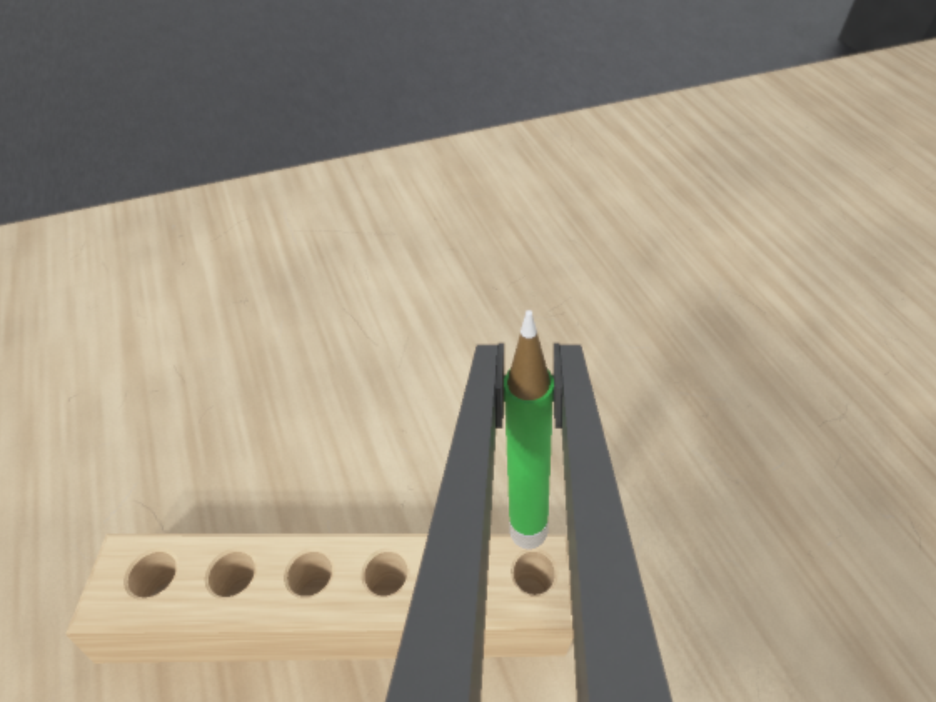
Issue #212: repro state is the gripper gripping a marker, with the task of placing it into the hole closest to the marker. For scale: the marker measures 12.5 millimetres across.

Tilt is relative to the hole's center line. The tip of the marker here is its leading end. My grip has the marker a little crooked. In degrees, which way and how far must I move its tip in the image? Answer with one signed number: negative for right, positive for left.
5°
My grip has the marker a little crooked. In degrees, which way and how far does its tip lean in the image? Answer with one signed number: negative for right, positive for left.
-5°
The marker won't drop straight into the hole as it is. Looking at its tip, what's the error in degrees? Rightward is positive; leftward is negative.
+5°
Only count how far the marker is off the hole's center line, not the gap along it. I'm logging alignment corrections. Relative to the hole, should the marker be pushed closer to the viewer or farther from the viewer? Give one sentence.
It should be pushed closer to the viewer.
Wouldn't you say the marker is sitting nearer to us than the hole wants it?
No
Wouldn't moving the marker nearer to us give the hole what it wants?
Yes
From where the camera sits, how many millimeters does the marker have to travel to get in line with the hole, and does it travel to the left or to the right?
4.8 mm, to the right
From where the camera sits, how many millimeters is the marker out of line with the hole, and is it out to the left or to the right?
4.8 mm, to the left
